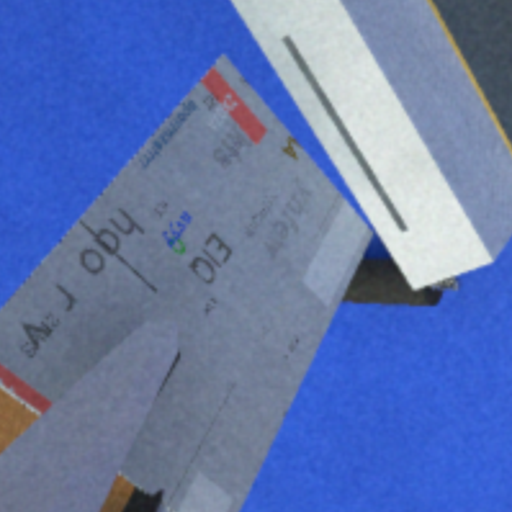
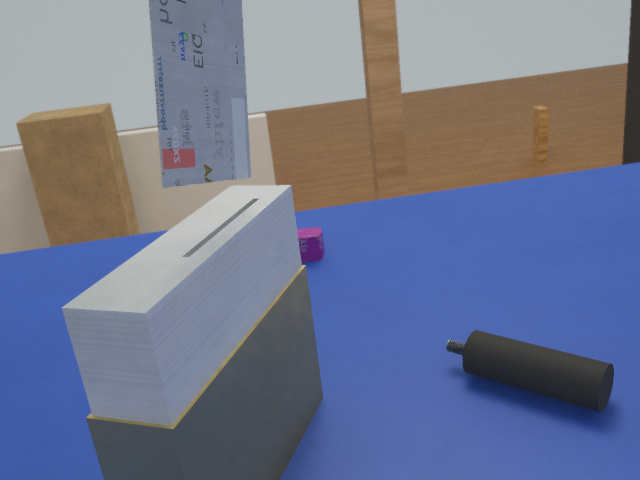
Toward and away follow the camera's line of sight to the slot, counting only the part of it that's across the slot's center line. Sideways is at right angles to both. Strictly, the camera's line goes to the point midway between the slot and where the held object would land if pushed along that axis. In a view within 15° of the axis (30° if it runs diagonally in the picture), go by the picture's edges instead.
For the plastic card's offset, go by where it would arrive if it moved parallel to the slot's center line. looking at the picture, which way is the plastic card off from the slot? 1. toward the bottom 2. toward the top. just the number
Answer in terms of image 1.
2
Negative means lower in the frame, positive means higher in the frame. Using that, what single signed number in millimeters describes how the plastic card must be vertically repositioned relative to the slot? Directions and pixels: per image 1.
-4 mm
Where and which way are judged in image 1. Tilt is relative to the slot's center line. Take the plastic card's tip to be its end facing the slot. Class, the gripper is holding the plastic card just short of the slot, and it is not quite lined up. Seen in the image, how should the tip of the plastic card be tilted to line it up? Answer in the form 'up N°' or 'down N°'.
down 14°
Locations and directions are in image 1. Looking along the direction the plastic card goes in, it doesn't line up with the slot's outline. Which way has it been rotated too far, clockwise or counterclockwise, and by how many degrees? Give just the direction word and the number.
clockwise 3
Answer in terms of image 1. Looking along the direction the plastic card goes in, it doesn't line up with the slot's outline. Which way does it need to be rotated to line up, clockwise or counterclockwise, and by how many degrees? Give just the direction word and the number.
counterclockwise 3
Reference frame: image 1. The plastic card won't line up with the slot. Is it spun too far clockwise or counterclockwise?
It's spun 3° too far clockwise.
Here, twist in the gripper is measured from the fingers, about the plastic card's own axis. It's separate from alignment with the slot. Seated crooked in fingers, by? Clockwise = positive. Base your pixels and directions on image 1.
-32°
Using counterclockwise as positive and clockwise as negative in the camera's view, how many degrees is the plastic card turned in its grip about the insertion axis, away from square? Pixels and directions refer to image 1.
+32°
